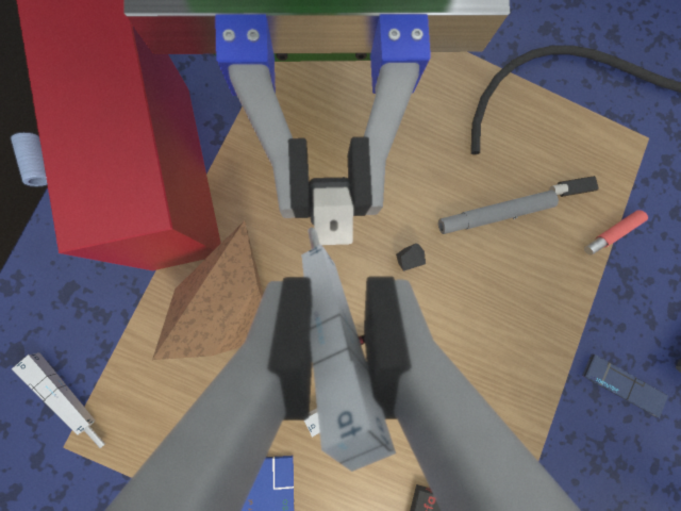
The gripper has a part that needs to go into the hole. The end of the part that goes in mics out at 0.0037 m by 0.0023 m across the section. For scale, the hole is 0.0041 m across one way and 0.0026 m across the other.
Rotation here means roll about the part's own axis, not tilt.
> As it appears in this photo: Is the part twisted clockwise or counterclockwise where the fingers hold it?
counterclockwise

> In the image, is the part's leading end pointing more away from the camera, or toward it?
away

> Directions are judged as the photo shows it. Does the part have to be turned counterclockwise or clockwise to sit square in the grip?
clockwise

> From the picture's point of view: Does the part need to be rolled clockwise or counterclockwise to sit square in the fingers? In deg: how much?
26° clockwise
